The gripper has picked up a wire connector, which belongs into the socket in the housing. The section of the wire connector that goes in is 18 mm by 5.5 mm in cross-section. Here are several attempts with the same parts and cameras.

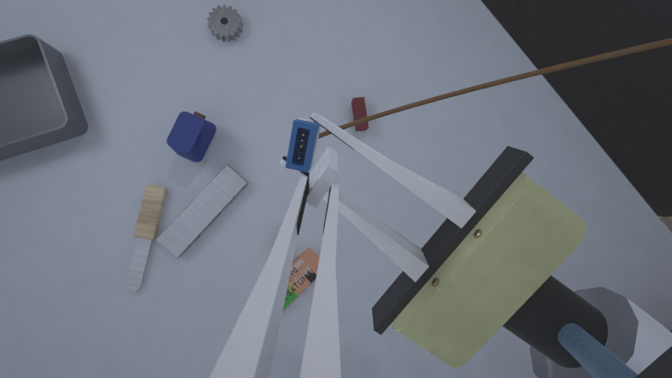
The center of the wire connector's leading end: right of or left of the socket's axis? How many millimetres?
right, 11 mm
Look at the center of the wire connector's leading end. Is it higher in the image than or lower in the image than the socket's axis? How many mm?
lower, 8 mm
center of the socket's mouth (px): [300, 147]
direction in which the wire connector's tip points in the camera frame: [-0.03, -0.43, 0.90]

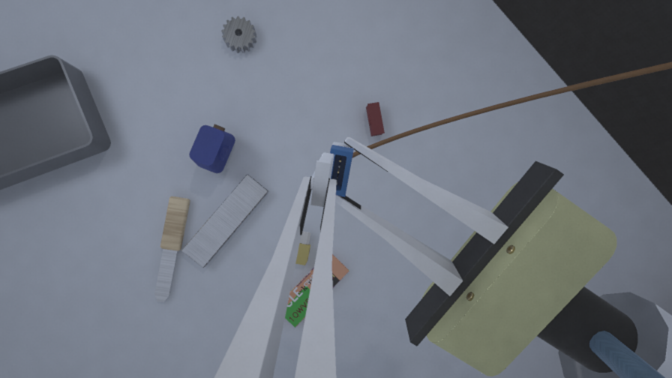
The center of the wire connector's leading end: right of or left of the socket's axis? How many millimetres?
left, 6 mm
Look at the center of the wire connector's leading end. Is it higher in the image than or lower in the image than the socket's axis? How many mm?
higher, 2 mm
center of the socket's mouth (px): [338, 172]
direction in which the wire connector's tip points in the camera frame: [0.05, -0.26, 0.97]

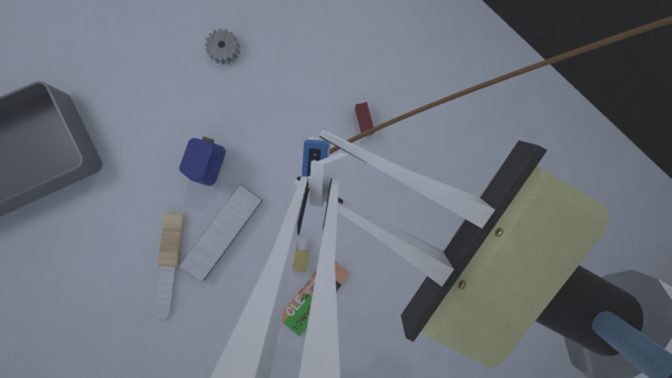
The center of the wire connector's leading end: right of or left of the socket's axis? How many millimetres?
right, 15 mm
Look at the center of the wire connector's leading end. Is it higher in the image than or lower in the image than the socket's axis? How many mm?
lower, 1 mm
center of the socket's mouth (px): [313, 166]
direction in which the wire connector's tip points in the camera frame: [0.41, -0.25, 0.88]

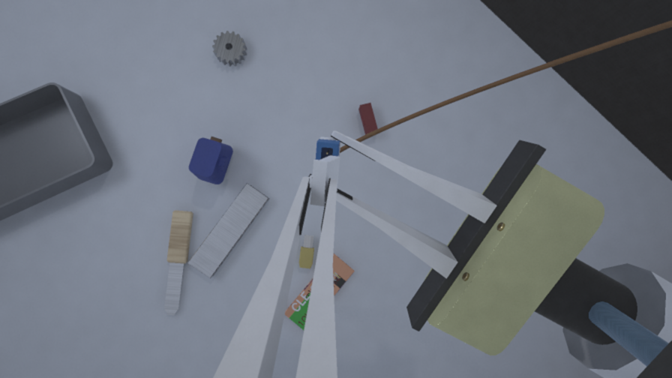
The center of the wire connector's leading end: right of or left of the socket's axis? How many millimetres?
right, 5 mm
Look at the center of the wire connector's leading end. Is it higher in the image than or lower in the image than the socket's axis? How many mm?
lower, 2 mm
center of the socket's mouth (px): [326, 164]
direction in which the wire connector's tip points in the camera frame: [0.20, -0.18, 0.96]

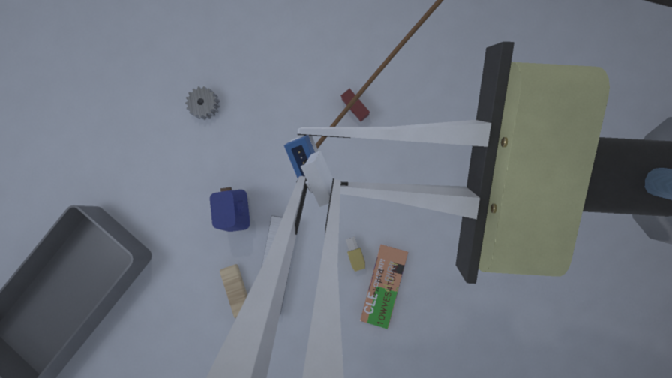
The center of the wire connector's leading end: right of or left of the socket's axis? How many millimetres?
right, 11 mm
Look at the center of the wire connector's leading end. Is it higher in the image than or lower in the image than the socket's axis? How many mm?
lower, 2 mm
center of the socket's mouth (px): [303, 163]
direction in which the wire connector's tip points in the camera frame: [0.04, -0.29, 0.96]

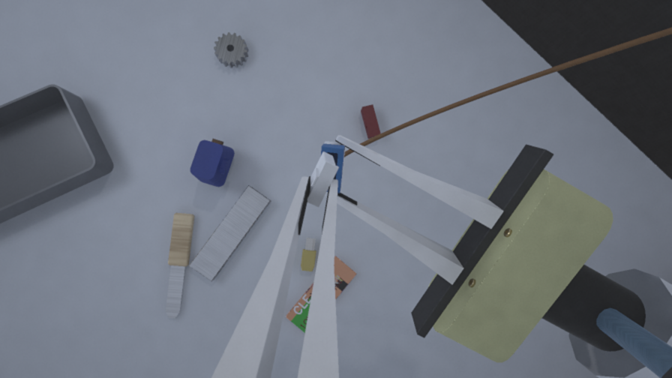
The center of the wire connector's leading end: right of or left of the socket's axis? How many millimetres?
left, 4 mm
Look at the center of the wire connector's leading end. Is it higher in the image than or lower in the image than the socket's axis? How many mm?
higher, 2 mm
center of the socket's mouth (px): [330, 170]
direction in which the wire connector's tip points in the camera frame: [-0.09, -0.28, 0.96]

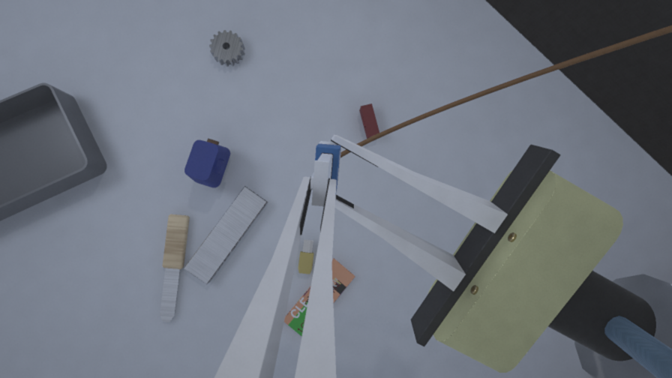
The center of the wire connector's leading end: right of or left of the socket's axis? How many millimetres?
0 mm
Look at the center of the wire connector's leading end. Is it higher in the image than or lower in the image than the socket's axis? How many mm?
0 mm
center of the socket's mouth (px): [325, 171]
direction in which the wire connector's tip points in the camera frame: [0.04, -0.24, 0.97]

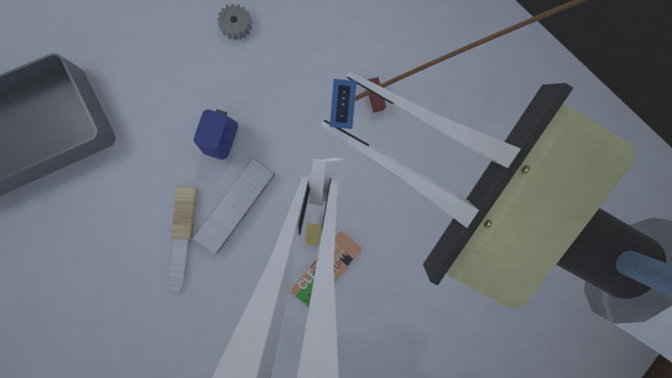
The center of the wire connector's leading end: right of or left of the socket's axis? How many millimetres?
left, 2 mm
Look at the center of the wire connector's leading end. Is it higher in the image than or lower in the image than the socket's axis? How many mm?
lower, 35 mm
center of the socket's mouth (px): [342, 104]
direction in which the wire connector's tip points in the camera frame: [0.31, -0.13, 0.94]
